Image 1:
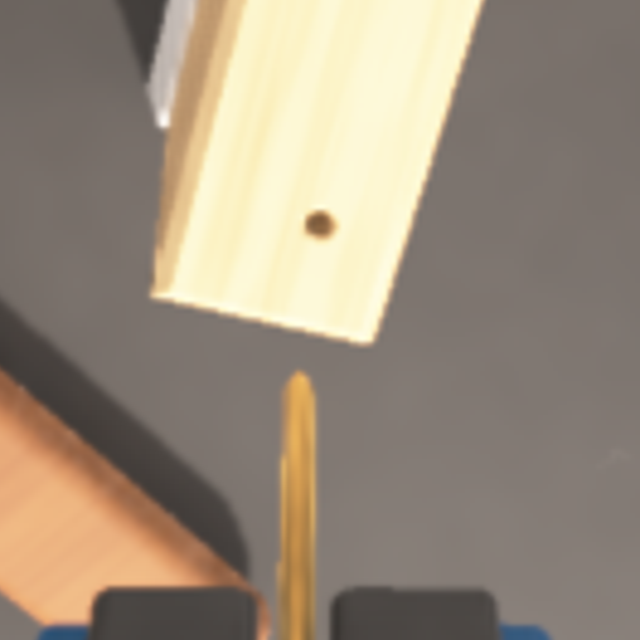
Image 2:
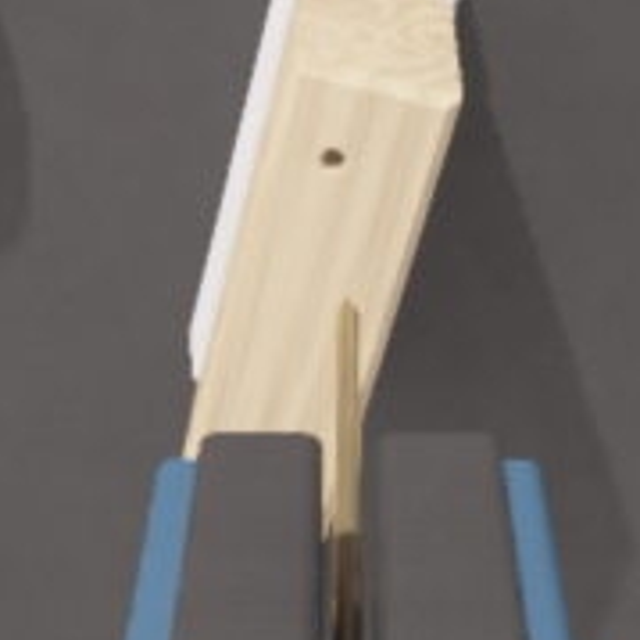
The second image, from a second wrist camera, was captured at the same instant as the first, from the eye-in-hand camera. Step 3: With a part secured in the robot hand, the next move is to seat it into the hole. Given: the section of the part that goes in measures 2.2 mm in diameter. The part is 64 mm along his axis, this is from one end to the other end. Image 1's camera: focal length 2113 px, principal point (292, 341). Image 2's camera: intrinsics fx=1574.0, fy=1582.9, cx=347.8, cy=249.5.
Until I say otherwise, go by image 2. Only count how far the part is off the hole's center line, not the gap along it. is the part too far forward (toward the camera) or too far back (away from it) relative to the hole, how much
too far back, 2.2 mm

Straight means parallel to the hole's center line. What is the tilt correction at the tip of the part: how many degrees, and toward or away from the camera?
2° away from the camera

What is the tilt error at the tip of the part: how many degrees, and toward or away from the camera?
2° toward the camera

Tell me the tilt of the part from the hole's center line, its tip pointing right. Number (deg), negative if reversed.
-1

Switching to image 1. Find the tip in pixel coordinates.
(299, 372)

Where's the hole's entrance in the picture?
(319, 225)

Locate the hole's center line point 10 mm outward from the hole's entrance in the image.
(322, 280)

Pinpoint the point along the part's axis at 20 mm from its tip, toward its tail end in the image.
(297, 521)

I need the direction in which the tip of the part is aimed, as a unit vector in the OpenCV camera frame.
[0.01, -0.47, 0.89]

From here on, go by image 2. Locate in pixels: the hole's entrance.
(333, 160)

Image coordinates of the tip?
(347, 297)

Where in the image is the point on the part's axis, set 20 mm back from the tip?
(347, 410)

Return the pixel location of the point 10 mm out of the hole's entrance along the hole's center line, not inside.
(330, 196)

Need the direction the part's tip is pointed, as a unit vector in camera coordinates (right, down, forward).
[0.00, -0.47, 0.88]

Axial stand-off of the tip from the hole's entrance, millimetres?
28.8 mm

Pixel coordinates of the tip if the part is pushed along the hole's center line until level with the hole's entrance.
(352, 180)

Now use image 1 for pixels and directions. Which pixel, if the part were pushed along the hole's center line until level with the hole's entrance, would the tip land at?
(293, 200)

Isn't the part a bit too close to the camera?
Yes

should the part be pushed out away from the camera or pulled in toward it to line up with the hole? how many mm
pushed out away from the camera, 2.5 mm
